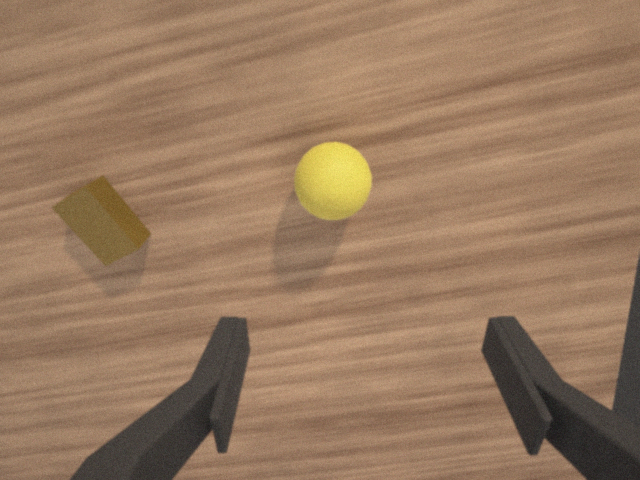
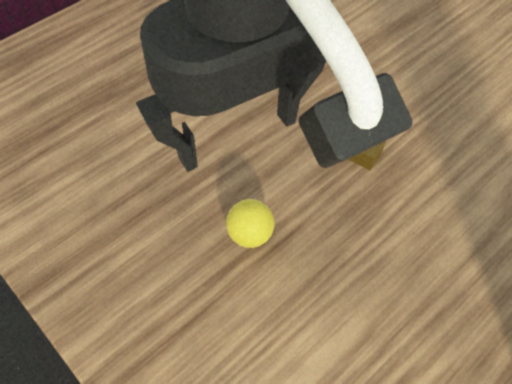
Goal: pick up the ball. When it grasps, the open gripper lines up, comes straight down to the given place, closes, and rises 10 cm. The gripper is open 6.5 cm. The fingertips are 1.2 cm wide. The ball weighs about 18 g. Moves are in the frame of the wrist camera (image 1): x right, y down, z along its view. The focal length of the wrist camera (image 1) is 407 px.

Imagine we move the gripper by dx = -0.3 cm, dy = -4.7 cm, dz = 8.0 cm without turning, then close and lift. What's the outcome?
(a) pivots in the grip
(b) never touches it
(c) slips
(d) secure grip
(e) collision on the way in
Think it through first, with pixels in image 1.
Open fingertips: (272, 196) and (409, 195)
Their height above the table: 3.5 cm
Way in: clear.
The fingers overlap it by 0.4 cm from their tips.
They meet a corner or a slope.
That's too steep for friction to hold.
Answer: c

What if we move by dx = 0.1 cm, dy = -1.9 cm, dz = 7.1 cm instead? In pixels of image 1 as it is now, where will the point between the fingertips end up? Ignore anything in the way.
(350, 254)

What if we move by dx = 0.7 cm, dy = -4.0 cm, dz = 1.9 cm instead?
(379, 195)

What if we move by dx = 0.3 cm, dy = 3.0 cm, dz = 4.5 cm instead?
(360, 384)

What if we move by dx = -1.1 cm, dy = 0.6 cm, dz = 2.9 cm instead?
(324, 332)

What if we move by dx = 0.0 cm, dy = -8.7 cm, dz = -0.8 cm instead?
(369, 2)

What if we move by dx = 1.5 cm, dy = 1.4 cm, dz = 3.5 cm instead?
(396, 350)

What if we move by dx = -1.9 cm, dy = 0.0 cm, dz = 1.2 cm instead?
(298, 323)

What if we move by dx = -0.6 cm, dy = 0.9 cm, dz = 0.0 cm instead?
(342, 364)
